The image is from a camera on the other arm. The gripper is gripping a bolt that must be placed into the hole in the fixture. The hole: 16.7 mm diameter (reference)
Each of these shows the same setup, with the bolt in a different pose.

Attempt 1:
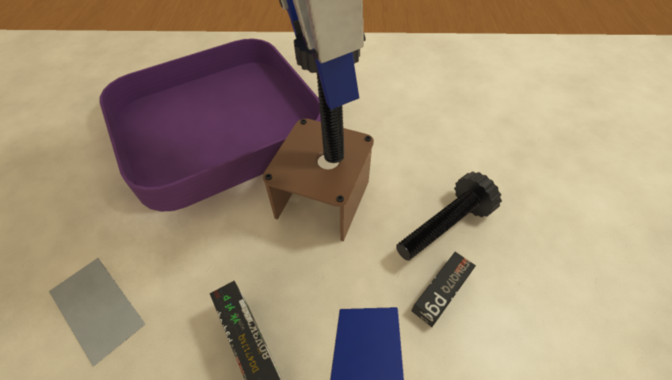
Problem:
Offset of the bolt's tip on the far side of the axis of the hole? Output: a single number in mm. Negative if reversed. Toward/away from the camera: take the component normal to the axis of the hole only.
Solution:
-0.6

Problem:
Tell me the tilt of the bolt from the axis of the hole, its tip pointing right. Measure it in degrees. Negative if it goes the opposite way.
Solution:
1

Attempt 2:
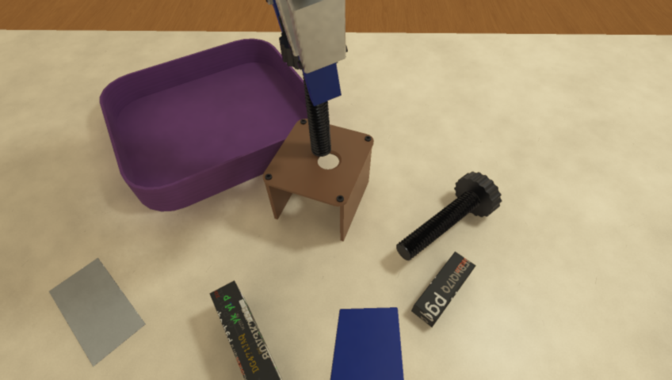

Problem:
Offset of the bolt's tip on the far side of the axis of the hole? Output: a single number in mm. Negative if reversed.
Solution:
9.7

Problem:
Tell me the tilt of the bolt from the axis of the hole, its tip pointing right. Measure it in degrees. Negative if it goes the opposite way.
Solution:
1

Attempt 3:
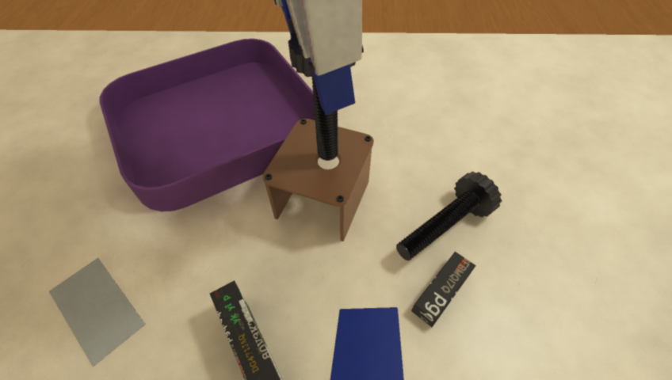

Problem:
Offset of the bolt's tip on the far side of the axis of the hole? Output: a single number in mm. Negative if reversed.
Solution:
0.0

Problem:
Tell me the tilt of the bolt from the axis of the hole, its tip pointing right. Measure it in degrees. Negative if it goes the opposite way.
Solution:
0

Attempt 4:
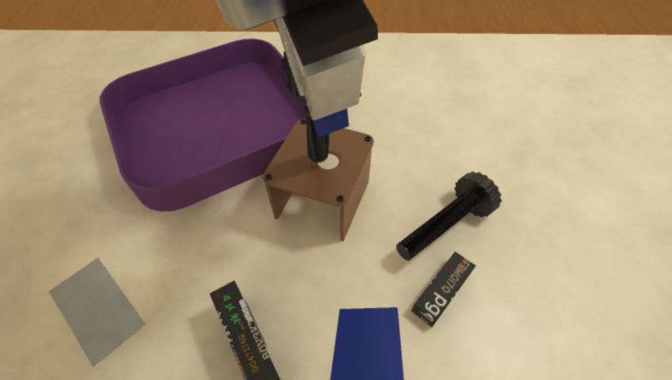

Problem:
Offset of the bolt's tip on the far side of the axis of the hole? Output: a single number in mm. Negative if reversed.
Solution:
-0.7

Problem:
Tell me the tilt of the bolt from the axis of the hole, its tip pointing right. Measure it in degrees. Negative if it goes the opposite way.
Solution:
-2

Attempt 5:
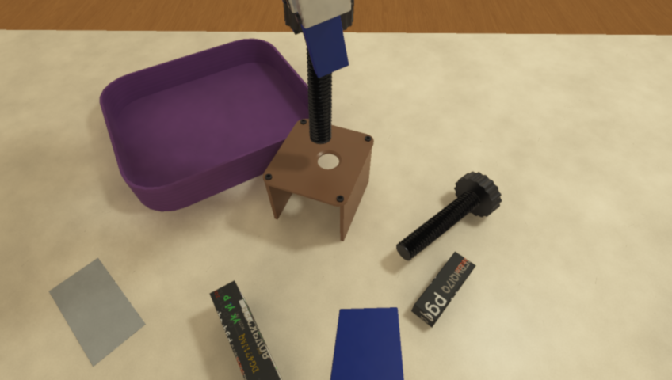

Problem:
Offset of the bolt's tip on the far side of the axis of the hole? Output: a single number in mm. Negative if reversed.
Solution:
-1.1

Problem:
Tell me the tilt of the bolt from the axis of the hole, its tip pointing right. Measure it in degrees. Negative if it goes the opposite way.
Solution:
-2
